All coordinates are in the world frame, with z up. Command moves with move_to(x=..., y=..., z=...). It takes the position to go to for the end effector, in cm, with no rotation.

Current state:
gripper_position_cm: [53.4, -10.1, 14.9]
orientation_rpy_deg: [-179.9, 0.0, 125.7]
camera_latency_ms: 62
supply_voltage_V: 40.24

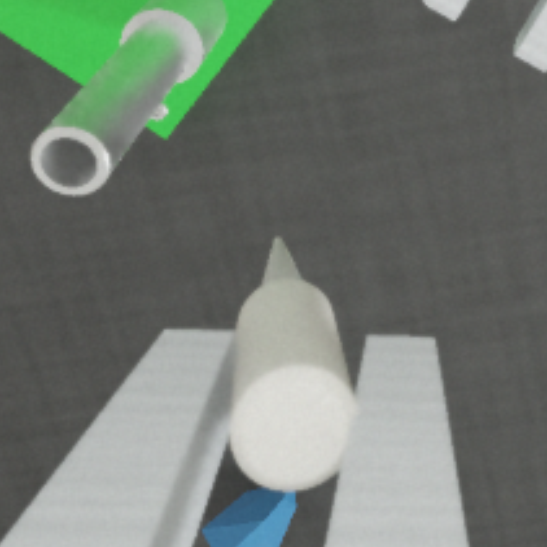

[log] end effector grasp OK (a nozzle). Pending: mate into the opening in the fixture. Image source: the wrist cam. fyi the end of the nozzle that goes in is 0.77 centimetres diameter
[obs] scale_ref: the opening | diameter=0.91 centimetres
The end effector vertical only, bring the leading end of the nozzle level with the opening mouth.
move_to(x=53.4, y=-10.1, z=14.6)
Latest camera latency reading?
62 ms
